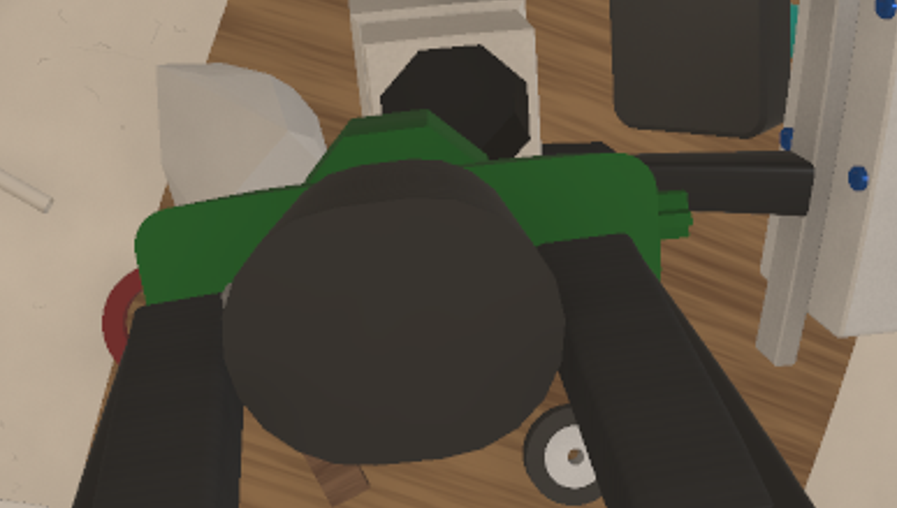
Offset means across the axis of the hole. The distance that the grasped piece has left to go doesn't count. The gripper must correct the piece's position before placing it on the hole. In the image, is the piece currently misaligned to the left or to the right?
To the left

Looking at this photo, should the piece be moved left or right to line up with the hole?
It should be moved right.

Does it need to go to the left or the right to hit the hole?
right

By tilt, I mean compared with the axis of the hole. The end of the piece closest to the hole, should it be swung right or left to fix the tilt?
It should be swung left.

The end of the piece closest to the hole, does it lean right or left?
It leans right.

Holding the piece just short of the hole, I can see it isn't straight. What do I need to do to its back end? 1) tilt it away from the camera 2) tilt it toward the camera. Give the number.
1
